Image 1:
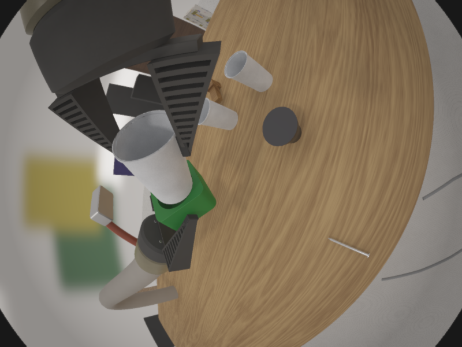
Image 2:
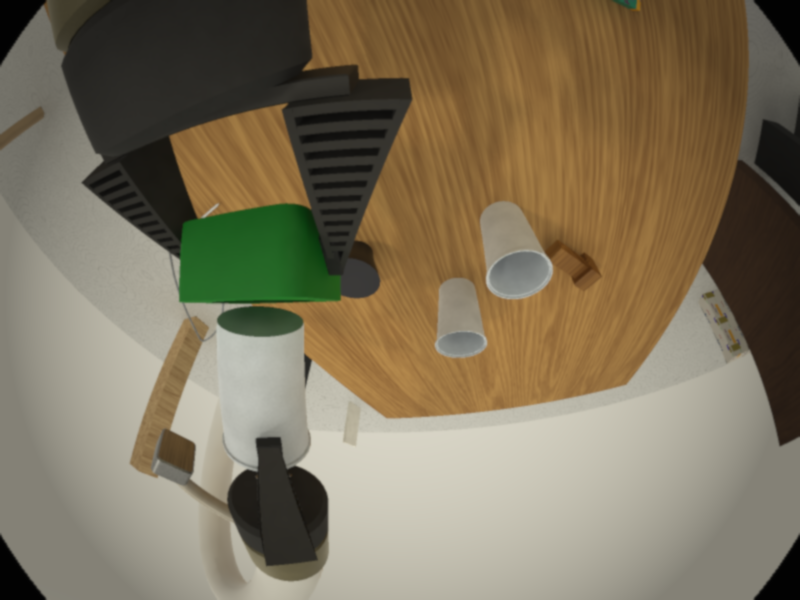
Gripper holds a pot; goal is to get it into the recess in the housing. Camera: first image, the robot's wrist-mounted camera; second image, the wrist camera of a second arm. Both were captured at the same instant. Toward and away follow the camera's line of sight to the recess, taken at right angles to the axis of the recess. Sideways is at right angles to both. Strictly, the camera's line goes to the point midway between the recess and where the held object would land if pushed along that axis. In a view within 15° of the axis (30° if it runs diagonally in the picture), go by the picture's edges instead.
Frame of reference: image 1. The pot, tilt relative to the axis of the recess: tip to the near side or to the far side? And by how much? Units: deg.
far side, 16°

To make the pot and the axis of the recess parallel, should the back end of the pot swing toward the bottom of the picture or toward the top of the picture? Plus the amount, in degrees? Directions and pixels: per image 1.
down, 9°

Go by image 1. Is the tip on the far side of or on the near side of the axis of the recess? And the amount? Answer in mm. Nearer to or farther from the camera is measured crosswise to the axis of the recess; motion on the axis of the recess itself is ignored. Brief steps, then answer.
Image 1: tip at (172, 185), recess at (173, 188)
Image 2: tip at (260, 319), recess at (263, 301)
Let g be the gap along the axis, d the offset away from image 1's camera, and s the offset downward in image 1
s ≈ -1.8 mm
In image 1 it looks 2.9 mm out along the axis: 0.76 g + 0.65 d = 2.9
In image 2 it looks 8.0 mm out along the axis: 1.0 g - 0.02 d - 0.02 s = 8.0
Solving: g = 7.9 mm, d = -4.7 mm
Answer: near side, 4.7 mm

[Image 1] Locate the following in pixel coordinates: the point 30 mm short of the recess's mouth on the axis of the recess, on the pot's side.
(156, 172)

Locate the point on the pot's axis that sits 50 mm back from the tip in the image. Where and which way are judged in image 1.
(154, 153)

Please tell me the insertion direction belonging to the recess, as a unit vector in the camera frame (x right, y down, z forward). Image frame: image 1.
[0.33, 0.56, 0.76]

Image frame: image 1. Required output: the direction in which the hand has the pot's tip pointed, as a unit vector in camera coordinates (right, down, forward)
[0.02, 0.56, 0.83]

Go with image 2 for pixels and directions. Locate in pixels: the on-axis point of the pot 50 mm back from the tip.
(263, 407)

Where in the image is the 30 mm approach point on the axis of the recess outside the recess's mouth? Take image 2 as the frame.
(266, 368)

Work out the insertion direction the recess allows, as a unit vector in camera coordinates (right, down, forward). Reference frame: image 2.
[-0.03, -1.00, 0.02]

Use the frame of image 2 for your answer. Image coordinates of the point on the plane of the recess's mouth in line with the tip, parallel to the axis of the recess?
(259, 302)

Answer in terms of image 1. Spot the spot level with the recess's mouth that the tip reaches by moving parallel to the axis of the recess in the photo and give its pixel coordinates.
(177, 189)

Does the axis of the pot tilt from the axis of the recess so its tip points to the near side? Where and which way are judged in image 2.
yes

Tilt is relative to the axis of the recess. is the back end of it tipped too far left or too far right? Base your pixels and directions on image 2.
left

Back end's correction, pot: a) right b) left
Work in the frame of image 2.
a
